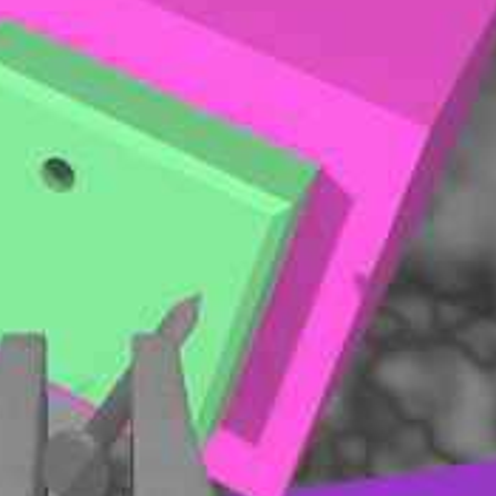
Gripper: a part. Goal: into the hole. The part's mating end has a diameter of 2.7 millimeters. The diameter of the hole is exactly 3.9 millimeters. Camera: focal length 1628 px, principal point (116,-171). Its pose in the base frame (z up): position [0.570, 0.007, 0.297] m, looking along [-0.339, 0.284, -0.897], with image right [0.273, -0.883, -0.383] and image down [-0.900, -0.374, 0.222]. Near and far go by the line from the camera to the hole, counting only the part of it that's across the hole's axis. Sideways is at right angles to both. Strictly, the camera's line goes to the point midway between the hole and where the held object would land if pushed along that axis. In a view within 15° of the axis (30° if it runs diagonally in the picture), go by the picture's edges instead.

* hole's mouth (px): (58,175)
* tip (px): (198,295)
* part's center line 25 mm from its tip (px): (92,444)
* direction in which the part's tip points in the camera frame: [0.38, -0.22, 0.90]
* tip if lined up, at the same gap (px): (6,226)
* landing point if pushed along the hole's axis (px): (240,237)
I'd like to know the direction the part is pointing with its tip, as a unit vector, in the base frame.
[0.00, 0.00, -1.00]
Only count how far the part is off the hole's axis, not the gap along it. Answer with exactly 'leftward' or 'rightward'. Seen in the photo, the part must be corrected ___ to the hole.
leftward
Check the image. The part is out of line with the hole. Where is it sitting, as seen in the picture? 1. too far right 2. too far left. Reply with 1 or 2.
1
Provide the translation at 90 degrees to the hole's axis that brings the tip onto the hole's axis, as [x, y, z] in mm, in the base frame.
[-3.0, 20.0, 0.0]
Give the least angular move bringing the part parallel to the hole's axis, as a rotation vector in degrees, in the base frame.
[0, 0, 0]
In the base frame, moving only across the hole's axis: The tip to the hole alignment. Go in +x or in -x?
-x
